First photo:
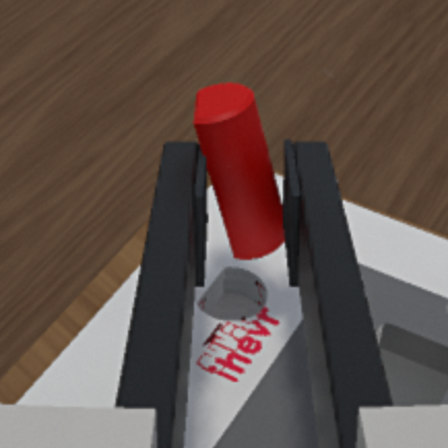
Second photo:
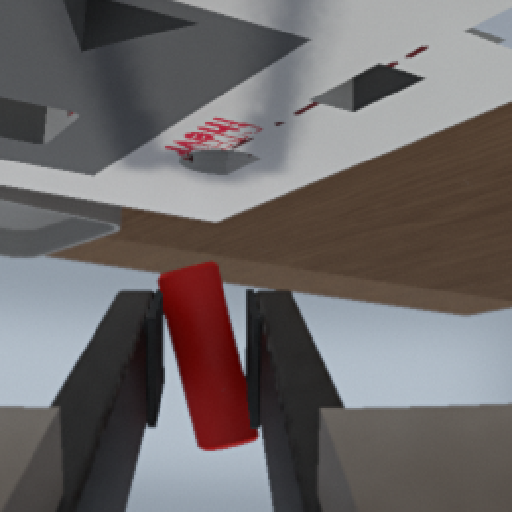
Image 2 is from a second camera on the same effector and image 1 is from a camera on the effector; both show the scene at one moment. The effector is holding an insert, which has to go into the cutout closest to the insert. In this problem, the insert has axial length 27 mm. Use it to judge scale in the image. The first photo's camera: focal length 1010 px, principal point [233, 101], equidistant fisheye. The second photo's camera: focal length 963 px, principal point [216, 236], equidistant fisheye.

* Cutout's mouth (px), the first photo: [230, 293]
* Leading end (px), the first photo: [255, 240]
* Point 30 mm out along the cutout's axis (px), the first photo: [237, 165]
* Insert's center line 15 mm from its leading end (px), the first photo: [233, 163]
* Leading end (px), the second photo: [193, 266]
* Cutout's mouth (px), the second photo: [221, 162]
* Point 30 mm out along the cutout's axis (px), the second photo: [214, 355]
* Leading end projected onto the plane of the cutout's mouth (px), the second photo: [198, 153]
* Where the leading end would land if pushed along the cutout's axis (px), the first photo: [250, 310]
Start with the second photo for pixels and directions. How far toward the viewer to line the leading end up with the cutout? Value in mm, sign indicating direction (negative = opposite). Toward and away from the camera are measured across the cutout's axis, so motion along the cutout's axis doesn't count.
-3.8
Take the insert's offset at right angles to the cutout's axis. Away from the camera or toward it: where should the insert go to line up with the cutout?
Away from it
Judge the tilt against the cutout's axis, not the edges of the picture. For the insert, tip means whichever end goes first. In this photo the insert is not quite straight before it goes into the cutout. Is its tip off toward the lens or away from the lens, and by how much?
Toward the lens, 9°
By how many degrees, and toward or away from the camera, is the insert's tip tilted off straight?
9 degrees, toward the camera.
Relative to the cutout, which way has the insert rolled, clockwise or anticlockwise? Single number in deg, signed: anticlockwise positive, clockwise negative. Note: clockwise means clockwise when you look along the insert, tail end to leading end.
+29
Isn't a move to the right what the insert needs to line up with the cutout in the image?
Yes
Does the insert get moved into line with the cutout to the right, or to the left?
right
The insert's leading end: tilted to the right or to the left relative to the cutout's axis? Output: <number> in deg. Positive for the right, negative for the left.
-16
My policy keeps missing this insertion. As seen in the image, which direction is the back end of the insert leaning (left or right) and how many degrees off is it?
Right, 16 degrees
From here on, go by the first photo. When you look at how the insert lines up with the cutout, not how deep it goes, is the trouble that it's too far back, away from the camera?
No
